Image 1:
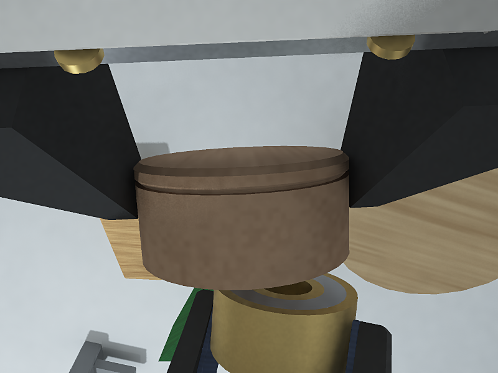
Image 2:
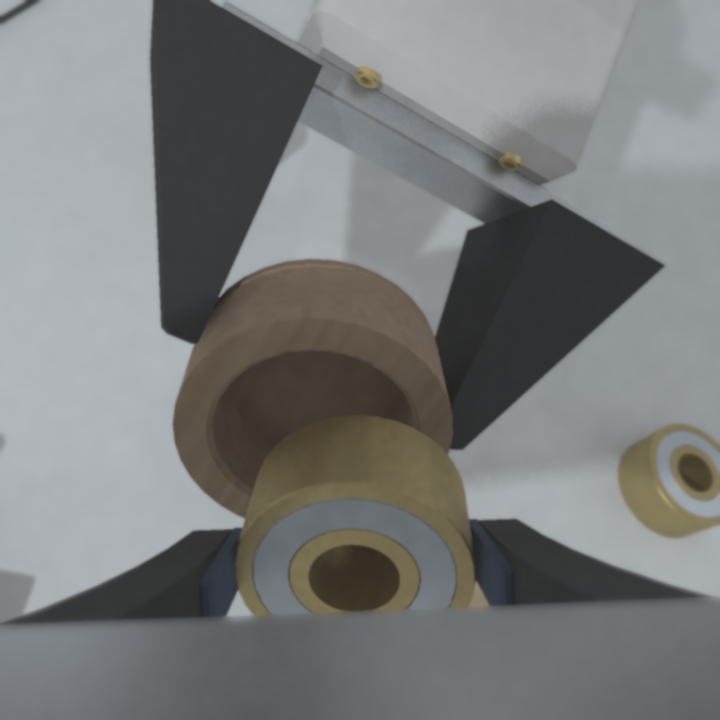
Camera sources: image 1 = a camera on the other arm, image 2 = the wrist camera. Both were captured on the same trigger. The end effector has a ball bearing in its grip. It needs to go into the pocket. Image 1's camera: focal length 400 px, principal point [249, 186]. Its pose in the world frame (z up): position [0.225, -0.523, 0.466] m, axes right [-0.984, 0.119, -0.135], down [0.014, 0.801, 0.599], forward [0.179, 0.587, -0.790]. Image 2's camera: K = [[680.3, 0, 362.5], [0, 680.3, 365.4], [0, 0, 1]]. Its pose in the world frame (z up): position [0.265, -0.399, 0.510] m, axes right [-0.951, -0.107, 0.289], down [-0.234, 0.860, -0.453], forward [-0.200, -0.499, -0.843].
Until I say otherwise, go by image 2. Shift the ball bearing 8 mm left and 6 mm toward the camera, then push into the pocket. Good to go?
Not yet. Swing the ball bearing's rear end 4° right and 7° away from the camera, pivoting on its leading end. Then make that move, and slide it straight in.
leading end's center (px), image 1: [285, 284]
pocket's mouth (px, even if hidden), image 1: [245, 246]
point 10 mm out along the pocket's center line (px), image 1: [247, 283]
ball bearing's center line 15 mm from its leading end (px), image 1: [280, 337]
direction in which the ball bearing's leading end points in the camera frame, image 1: [0.07, -0.99, -0.11]
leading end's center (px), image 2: [359, 504]
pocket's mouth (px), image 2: [314, 438]
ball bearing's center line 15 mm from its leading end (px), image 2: [355, 565]
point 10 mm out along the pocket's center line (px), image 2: [312, 475]
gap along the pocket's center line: 12 mm
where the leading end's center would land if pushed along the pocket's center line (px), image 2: [357, 460]
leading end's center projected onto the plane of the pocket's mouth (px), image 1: [283, 243]

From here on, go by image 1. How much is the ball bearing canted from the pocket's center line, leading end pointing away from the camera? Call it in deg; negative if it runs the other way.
4

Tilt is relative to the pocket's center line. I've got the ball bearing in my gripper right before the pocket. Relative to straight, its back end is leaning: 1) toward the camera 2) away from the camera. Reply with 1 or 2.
1
